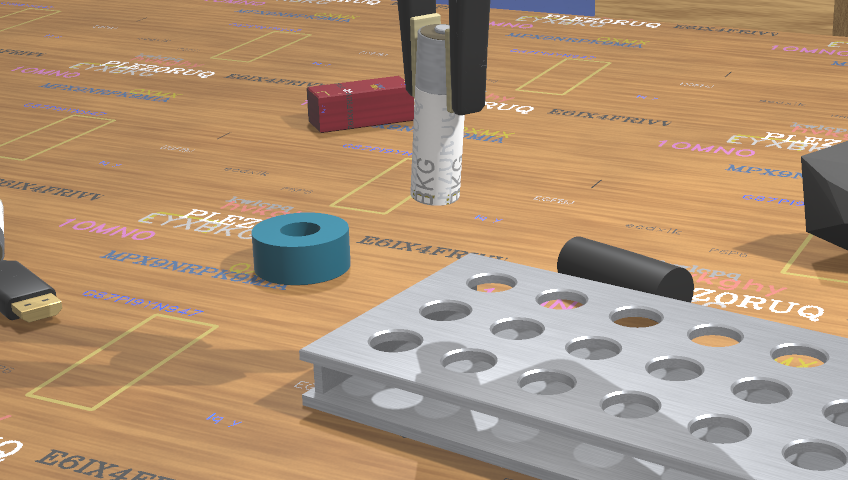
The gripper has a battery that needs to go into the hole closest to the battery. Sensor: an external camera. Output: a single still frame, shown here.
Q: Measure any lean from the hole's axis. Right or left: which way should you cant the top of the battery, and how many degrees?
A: Left, 4 degrees
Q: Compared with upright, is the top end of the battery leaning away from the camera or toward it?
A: toward
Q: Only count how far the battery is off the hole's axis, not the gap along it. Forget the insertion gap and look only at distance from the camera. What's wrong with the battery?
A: Too close to the camera.
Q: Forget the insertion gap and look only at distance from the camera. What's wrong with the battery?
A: Too close to the camera.
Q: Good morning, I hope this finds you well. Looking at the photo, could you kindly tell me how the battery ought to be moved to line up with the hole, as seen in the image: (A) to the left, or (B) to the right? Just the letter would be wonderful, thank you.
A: B
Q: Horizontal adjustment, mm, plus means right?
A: 2 mm
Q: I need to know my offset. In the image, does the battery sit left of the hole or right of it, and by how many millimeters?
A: Left of it, 2 mm
